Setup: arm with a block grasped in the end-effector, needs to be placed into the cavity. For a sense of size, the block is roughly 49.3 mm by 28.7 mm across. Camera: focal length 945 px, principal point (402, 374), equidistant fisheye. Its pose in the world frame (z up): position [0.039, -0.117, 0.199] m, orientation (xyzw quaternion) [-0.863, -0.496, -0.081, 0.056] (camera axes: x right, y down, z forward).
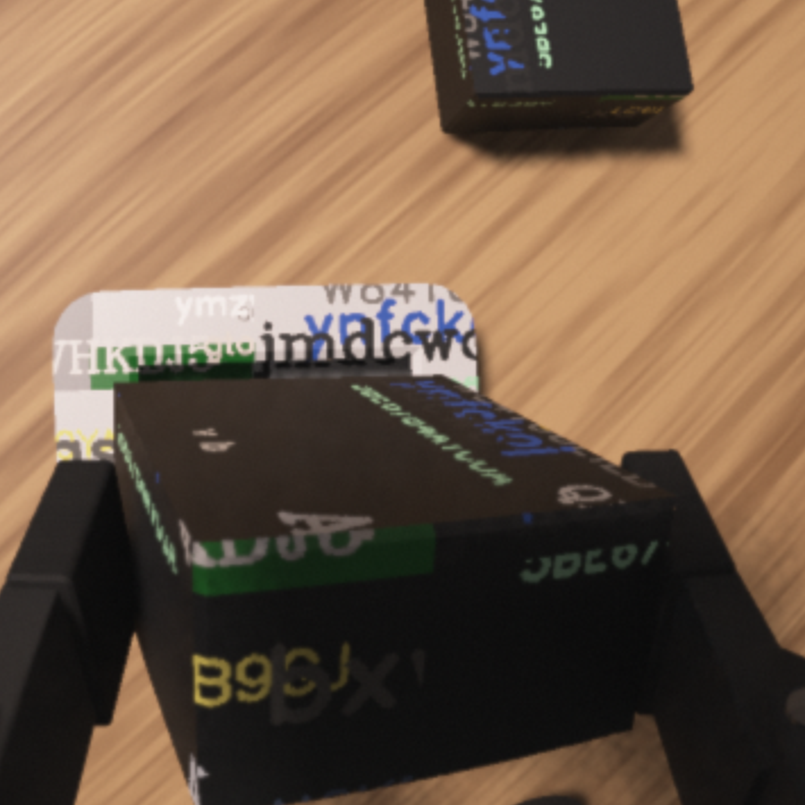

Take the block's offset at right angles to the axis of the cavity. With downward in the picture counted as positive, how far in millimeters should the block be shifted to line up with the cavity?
-1.2 mm

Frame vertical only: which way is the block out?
Toward the bottom

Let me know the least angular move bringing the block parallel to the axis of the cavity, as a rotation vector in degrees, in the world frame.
[4, -19, 0]

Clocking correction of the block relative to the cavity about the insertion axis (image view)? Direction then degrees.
CCW 2 deg

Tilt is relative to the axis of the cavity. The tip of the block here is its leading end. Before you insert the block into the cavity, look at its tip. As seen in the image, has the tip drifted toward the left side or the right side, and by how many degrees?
The left side, 13 degrees

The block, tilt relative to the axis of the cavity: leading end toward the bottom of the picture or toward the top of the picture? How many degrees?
Up, 14°

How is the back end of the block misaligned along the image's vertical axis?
Tilted down

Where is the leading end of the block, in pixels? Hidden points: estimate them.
(281, 472)

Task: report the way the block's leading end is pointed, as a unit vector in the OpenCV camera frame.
[-0.40, -0.23, 0.89]

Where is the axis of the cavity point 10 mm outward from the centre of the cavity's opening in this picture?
(283, 449)

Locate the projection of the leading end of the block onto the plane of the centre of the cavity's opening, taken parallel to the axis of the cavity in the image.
(265, 452)

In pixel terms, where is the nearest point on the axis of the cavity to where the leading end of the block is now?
(300, 464)

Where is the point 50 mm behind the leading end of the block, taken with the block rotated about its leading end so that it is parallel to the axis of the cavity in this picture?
(317, 517)
